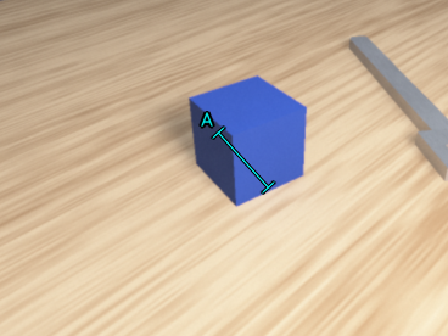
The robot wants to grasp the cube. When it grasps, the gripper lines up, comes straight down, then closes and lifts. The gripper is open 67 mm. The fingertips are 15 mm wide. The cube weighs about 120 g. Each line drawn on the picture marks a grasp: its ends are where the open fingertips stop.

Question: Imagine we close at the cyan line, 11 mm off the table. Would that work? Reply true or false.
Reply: true
